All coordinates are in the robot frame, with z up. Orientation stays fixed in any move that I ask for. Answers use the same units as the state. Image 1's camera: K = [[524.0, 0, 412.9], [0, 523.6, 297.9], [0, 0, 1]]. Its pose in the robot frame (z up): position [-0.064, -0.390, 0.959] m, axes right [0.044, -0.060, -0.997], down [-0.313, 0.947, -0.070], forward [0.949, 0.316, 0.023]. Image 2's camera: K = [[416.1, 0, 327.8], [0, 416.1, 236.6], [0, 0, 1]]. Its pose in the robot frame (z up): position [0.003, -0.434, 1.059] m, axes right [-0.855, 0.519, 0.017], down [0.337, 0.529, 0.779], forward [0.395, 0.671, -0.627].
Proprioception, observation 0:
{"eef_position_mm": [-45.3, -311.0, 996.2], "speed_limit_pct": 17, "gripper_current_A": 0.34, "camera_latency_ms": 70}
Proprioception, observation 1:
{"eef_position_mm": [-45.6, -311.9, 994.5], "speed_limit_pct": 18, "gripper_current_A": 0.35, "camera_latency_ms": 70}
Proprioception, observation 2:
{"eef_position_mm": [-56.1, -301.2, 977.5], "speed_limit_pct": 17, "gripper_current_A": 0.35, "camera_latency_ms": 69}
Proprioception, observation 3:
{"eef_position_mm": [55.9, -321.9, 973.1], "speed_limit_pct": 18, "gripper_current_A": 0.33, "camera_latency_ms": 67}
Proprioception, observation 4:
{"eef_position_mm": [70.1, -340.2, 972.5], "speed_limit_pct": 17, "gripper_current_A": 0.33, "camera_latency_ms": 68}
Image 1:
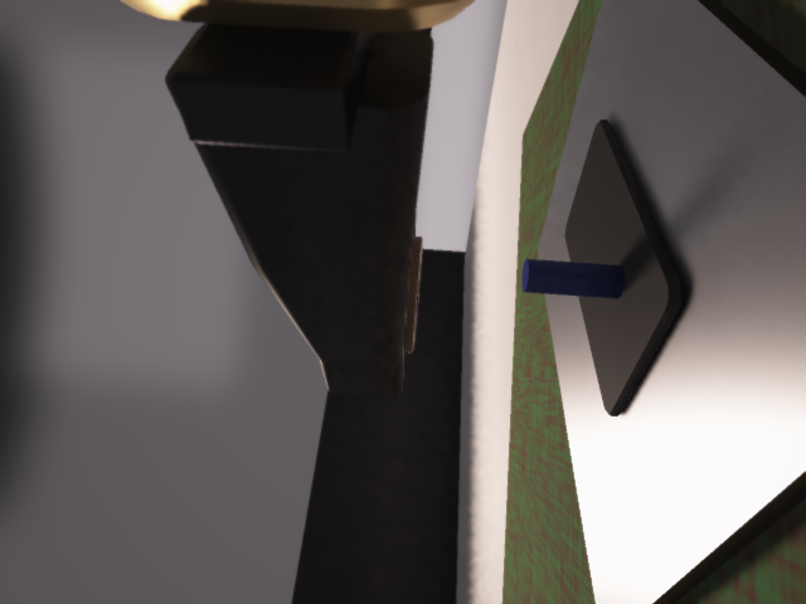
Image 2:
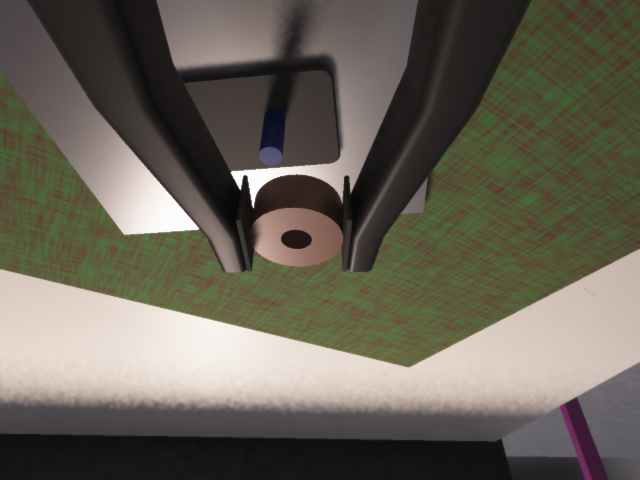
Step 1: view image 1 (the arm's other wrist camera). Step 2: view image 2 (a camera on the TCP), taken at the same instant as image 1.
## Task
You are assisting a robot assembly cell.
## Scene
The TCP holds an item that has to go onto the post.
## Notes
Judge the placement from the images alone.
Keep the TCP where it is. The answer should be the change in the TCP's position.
[0.0, 0.0, 0.0]
